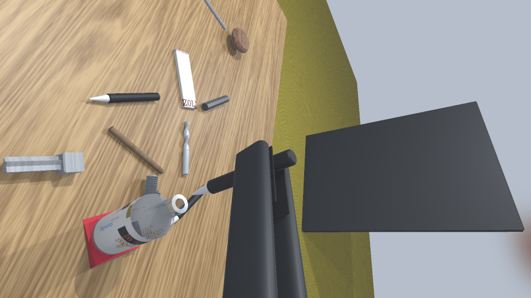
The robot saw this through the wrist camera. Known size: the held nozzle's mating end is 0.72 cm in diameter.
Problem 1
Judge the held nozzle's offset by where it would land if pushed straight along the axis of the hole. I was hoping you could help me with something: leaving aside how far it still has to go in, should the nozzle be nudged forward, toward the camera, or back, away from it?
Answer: back
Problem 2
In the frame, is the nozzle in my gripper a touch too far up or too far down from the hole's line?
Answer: up
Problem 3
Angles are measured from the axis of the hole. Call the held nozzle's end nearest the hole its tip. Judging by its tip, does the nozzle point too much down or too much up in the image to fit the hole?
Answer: up
